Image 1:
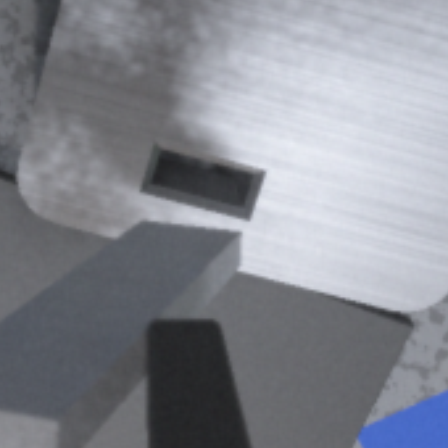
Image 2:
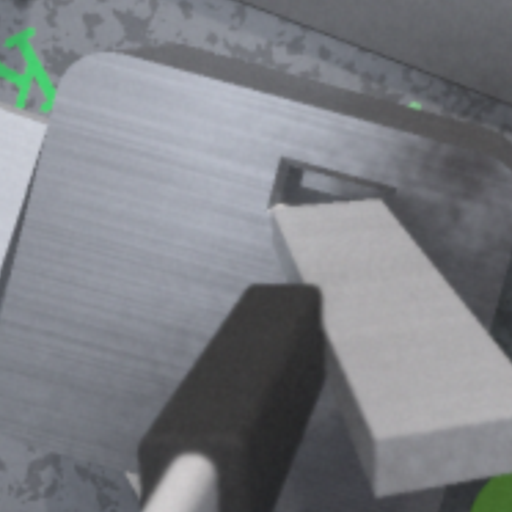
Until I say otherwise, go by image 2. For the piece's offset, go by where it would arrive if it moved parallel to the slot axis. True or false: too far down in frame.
False

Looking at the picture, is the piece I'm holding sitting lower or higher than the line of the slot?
higher

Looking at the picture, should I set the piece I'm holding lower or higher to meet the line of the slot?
lower

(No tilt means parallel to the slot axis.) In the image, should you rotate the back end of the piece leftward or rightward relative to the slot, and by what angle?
Leftward, 20°

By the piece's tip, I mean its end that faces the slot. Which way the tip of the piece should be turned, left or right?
It should be turned to the right.

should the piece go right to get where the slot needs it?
no

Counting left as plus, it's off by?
-4.0 mm

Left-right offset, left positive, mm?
-4.0 mm

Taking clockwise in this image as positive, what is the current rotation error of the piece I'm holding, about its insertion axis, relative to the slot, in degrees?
-16°

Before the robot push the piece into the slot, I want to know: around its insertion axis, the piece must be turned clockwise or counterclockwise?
Clockwise

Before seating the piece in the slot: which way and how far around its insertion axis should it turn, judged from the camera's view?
clockwise 16°

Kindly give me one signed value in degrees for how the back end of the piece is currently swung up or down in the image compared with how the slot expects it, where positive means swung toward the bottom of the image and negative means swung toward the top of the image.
+6°
